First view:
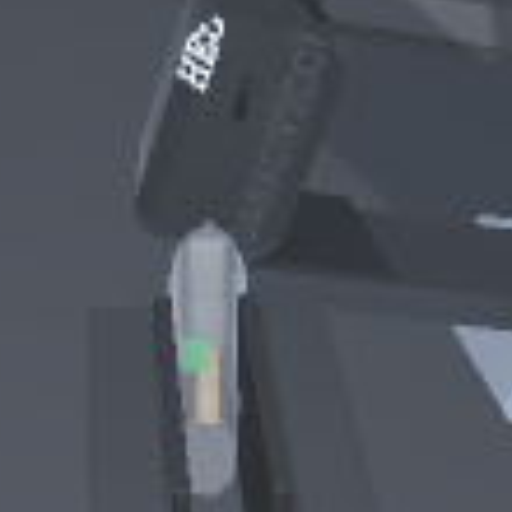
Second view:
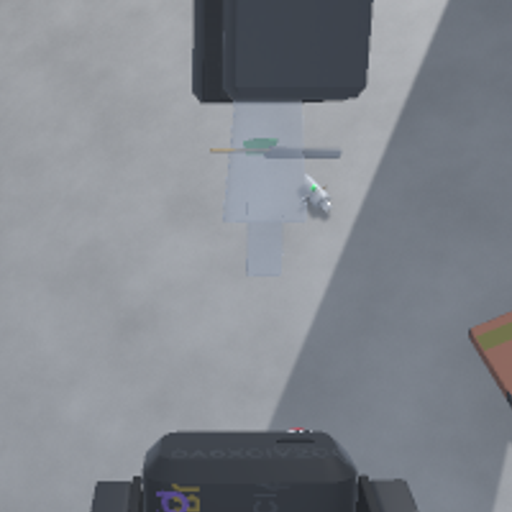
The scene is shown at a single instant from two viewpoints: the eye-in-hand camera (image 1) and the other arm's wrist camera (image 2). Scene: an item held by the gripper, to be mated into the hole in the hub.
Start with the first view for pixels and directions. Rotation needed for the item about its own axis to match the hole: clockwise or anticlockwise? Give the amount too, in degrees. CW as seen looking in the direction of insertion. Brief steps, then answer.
Across its tip, its midline runs from (202, 243) to (215, 243)
Matched to the hole, that would run from (202, 241) to (214, 244)
So it's rolled about 18° anticlockwise
Final answer: Clockwise, 18 degrees
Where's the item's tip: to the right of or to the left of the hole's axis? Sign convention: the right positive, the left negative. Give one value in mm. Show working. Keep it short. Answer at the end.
Tip at (208, 243), hole at (245, 97)
Gap along the axis ≈ 22.7 mm
Pushed straight in, it lands at (208, 127)
Its miss has a component of 37.1 px to the left
Scale that way ≈ 9.65 px/mm
Offset = 37.1 / 9.65 = 3.8 mm
Final answer: -3.8
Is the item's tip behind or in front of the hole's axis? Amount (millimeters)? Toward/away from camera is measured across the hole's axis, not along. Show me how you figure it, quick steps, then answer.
The first view: tip at (208, 243), hole at (245, 97)
The second view: tip at (263, 275), hole at (295, 441)
Let g be the gap along the axis, d the offset away from the first view's camera, and s the offset to the right in the first view
s ≈ -3.8 mm
In the first view it looks 13.0 mm out along the axis: 0.45 g + 0.89 d + 0.03 s = 13.0
In the second view it looks 22.2 mm out along the axis: 0.95 g - 0.14 d - 0.28 s = 22.2
Solving: g = 22.7 mm, d = 3.2 mm
Final answer: Behind, 3.2 mm
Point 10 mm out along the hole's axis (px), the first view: (247, 143)
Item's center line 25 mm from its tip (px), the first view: (207, 416)
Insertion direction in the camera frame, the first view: [0.12, -0.49, 0.86]
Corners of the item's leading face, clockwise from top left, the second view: (245, 276), (279, 275), (282, 275), (248, 276)
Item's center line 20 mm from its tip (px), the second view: (268, 119)
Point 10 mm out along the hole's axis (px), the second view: (296, 371)
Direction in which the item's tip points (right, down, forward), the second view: [0.01, 0.97, 0.25]
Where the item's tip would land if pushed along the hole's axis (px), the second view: (262, 435)
